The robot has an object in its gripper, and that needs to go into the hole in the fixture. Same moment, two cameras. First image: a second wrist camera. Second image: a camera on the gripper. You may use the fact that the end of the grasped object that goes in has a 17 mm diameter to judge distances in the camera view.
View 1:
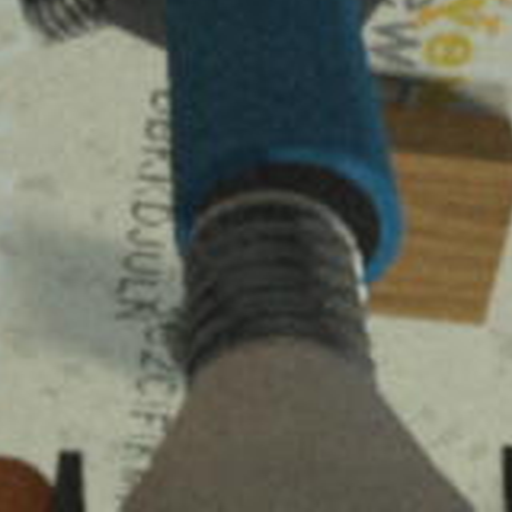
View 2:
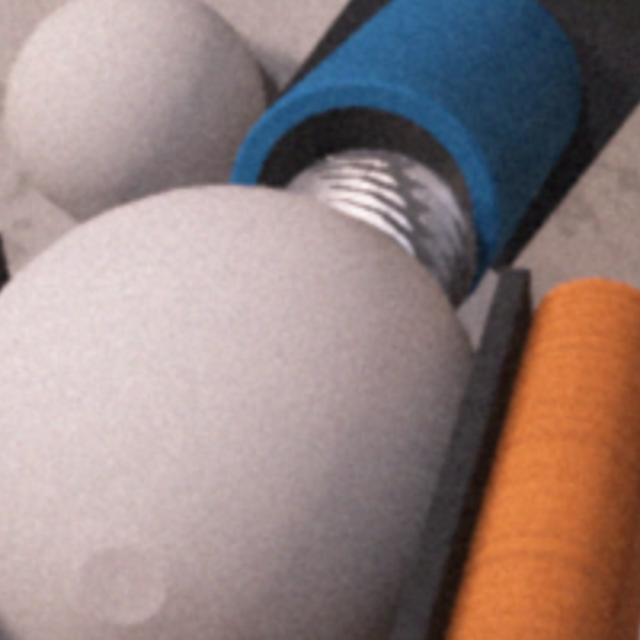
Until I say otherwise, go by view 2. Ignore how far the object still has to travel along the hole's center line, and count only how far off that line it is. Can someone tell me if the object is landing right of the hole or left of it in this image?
It's landing right of it.

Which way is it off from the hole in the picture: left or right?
Right

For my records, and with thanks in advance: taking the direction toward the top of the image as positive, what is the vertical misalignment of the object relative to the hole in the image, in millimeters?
-1.5 mm

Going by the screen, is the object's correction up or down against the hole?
The correction is up on the screen.
